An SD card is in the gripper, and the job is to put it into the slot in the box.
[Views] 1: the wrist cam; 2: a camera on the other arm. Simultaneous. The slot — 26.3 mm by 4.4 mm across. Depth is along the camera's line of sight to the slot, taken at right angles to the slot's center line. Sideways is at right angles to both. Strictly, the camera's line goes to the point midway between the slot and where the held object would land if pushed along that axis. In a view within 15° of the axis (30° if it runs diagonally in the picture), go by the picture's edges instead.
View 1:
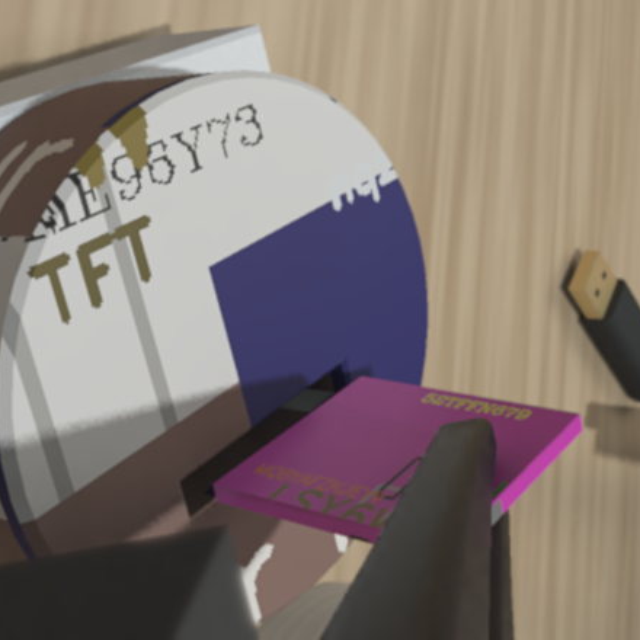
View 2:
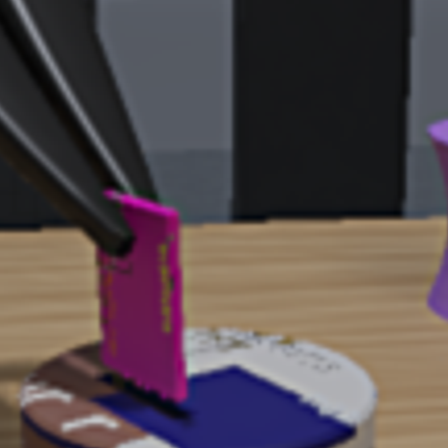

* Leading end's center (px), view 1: (293, 434)
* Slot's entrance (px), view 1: (274, 434)
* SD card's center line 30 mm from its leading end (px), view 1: (507, 480)
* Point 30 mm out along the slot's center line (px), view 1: (486, 467)
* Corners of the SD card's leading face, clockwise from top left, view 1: (211, 483), (360, 376), (363, 391), (216, 501)
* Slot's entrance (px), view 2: (141, 393)
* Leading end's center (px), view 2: (143, 381)
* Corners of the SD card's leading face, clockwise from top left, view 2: (102, 364), (112, 362), (187, 399), (176, 402)
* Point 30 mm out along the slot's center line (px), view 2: (139, 225)
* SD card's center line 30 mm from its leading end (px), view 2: (134, 212)
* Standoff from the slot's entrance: 0.0024 m
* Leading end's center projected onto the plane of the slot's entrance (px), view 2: (143, 394)
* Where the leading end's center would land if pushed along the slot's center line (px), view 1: (278, 431)
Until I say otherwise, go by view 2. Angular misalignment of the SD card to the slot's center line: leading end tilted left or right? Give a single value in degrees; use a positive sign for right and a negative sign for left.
+2.3
